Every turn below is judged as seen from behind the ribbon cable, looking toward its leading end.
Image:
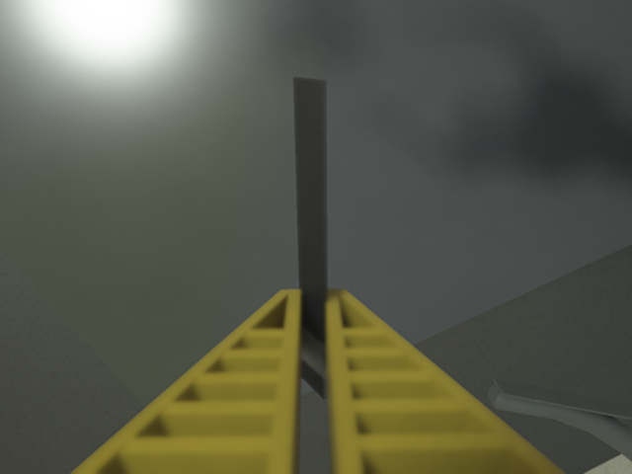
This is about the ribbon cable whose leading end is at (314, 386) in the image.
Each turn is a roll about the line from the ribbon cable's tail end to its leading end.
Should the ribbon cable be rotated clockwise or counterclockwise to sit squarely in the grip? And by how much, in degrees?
31.6° clockwise
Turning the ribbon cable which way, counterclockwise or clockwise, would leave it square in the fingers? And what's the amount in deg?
31.6° clockwise
